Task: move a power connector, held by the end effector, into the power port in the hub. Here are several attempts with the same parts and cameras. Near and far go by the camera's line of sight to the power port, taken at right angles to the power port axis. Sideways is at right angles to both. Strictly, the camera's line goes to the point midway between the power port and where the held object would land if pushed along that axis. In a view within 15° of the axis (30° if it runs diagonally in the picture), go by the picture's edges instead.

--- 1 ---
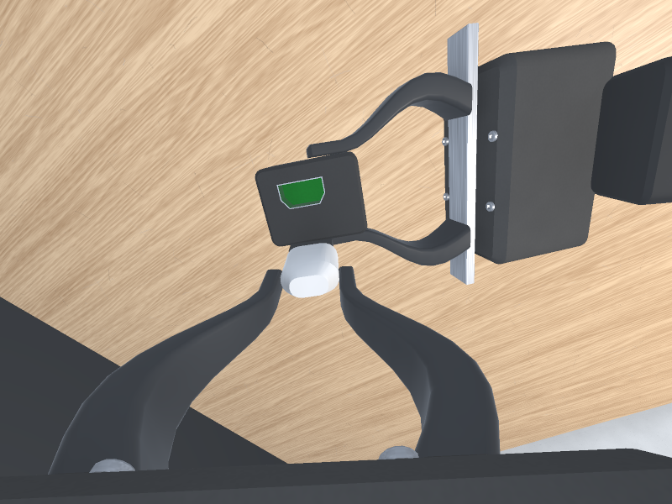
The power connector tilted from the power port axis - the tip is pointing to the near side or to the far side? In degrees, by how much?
near side, 1 degree
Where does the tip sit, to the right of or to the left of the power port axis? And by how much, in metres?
right, 0.0179 m
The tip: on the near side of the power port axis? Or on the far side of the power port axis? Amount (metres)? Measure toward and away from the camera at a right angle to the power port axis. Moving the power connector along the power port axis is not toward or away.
far side, 0.0217 m
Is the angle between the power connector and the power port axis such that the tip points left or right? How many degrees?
left, 5 degrees
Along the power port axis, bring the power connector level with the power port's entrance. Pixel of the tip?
(314, 247)

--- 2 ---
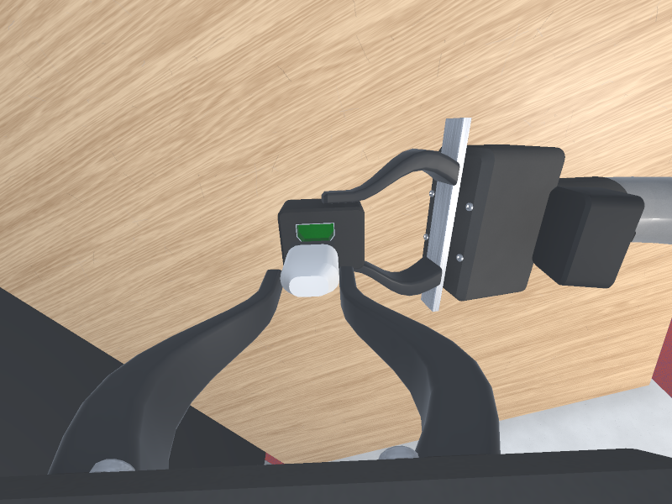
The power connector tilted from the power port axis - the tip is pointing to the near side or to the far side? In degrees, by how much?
0 degrees
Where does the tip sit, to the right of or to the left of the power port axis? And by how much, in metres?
0.0000 m
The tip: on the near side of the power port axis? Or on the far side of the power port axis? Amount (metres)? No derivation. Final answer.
0.0000 m
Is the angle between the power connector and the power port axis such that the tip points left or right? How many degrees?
0 degrees
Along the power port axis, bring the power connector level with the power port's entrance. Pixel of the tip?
(315, 233)

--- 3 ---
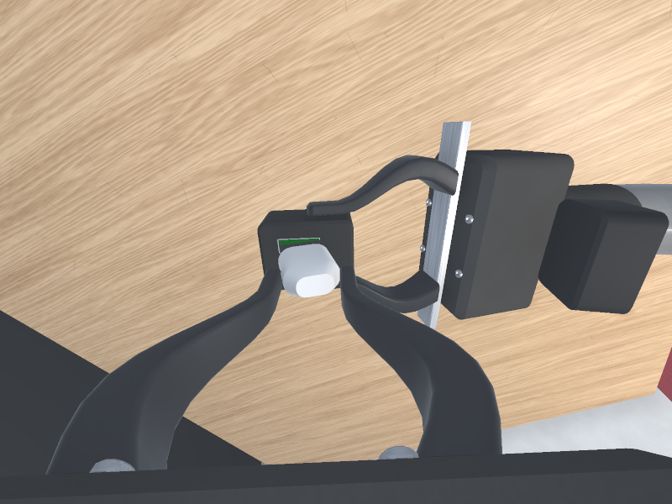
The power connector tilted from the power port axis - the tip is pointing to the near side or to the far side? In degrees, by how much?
far side, 4 degrees
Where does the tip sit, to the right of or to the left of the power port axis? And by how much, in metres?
right, 0.0011 m
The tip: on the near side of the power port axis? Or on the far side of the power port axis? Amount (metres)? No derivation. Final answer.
near side, 0.0024 m
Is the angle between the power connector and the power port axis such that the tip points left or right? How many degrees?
left, 14 degrees
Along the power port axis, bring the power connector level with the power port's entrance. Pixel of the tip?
(302, 245)

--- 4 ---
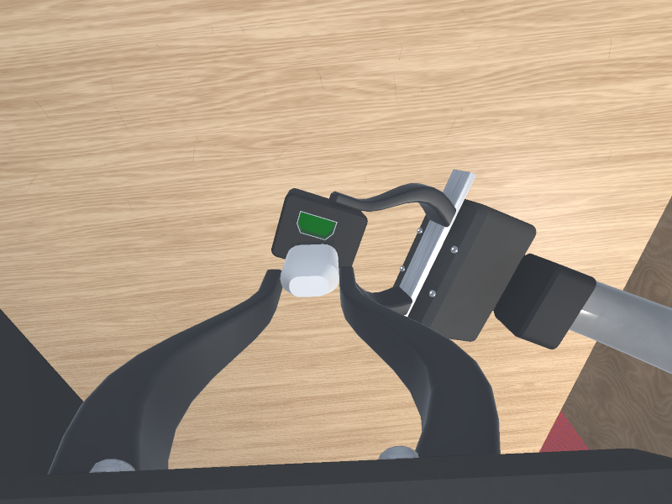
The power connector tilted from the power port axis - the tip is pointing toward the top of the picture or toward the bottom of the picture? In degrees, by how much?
up, 5 degrees
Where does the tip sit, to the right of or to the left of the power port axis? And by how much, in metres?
left, 0.0018 m
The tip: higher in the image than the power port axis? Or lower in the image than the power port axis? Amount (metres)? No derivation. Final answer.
lower, 0.0062 m
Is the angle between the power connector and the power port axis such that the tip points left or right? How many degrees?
right, 3 degrees
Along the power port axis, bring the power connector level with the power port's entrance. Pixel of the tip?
(313, 237)

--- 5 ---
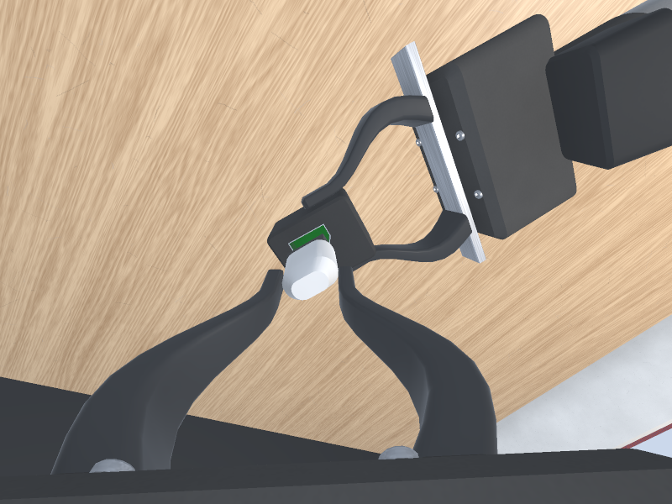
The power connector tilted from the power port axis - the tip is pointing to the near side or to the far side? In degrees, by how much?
far side, 1 degree
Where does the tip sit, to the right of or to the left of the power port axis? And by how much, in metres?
right, 0.0001 m
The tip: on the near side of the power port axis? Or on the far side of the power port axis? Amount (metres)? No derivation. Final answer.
0.0000 m
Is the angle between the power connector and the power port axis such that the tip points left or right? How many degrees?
left, 2 degrees
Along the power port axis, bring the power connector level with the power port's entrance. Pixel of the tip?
(311, 243)

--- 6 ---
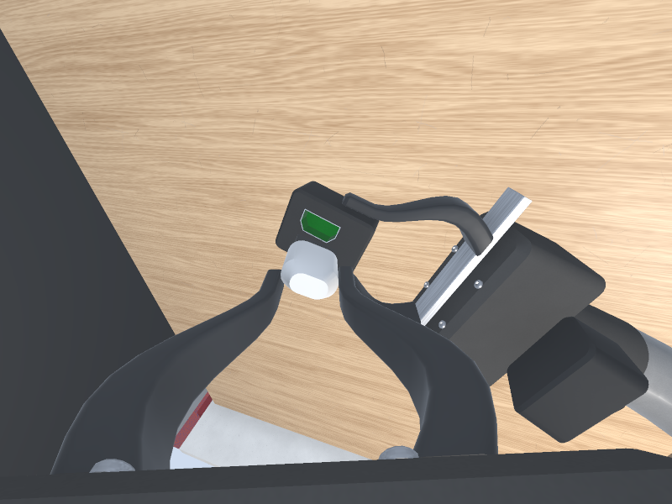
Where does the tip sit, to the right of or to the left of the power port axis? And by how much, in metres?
right, 0.0036 m
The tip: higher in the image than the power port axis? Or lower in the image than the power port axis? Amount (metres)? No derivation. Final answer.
lower, 0.0056 m
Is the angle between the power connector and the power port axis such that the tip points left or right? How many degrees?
left, 16 degrees
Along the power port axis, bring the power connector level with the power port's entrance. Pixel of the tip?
(324, 237)
